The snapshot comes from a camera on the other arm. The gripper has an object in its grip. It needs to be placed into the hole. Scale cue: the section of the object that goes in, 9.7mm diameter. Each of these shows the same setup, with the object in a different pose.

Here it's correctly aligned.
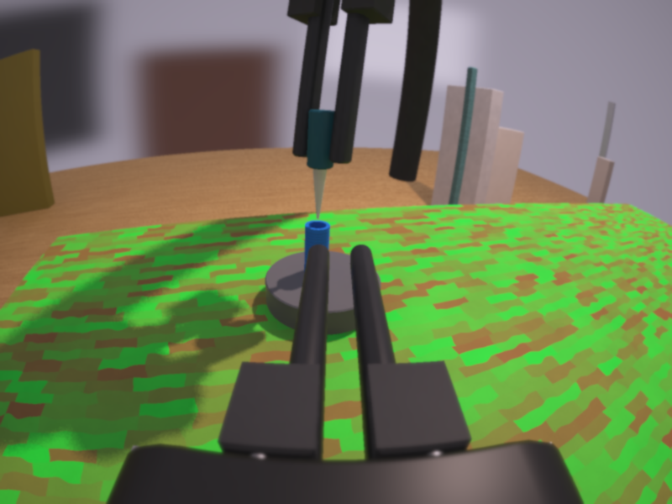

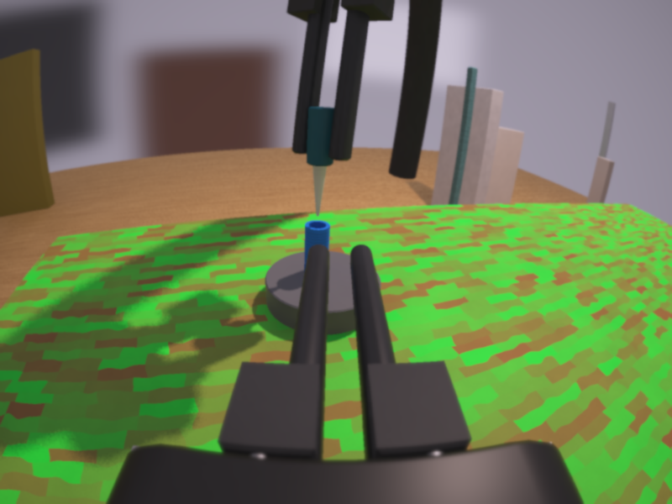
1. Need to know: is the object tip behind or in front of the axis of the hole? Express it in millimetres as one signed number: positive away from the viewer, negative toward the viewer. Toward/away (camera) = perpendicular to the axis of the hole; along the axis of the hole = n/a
-0.1
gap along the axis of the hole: 6.8 mm

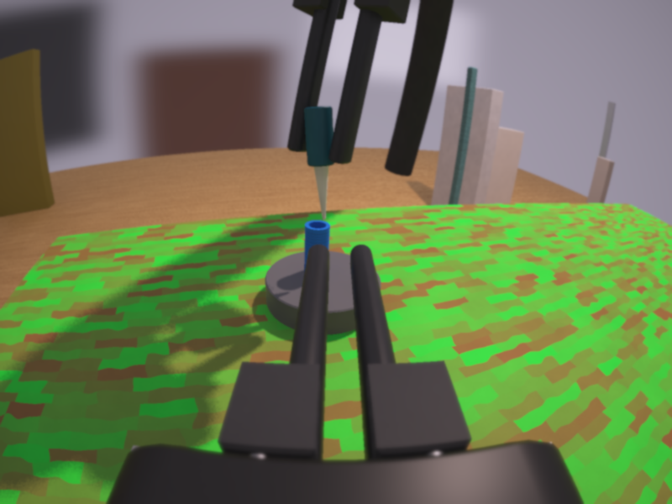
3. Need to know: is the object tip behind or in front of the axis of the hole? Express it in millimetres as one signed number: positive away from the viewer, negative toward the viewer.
-7.9
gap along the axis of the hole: 7.5 mm

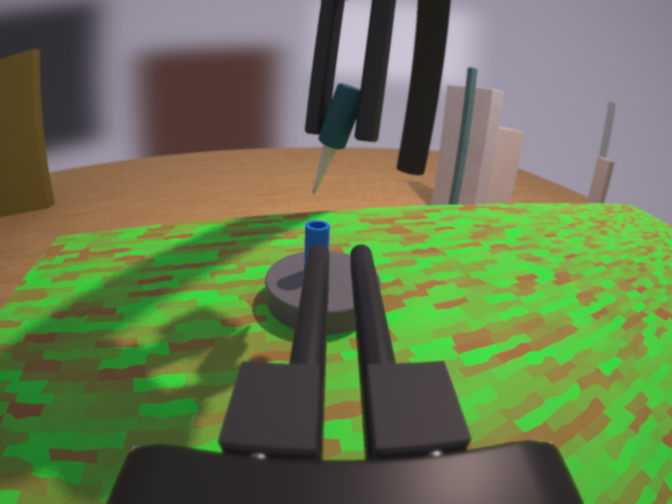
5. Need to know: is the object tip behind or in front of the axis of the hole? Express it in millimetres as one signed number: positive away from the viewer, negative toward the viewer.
-5.1
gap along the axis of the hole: 23.7 mm

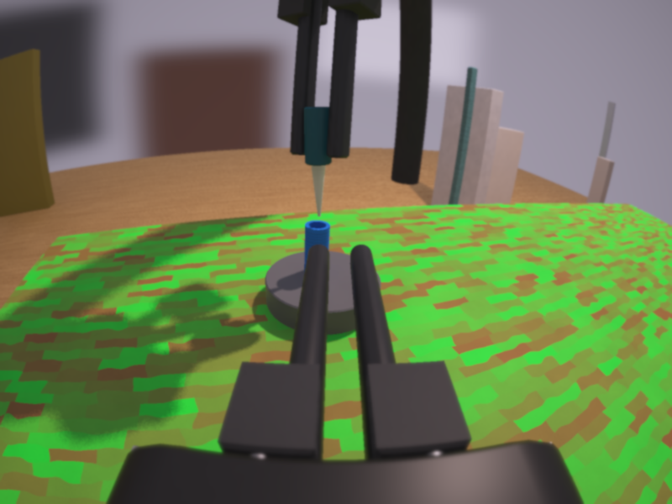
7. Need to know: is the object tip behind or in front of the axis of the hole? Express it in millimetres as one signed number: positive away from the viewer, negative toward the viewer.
-1.4
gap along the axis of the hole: 7.0 mm
